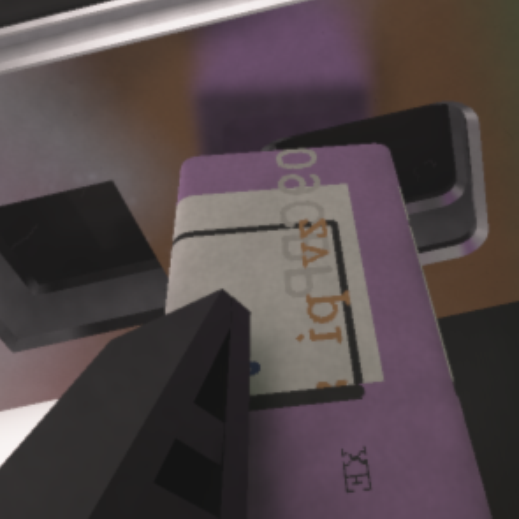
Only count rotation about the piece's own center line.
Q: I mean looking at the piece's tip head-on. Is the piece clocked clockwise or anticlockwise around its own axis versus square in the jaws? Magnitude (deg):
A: Anticlockwise, 32°
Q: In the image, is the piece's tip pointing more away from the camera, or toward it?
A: Away
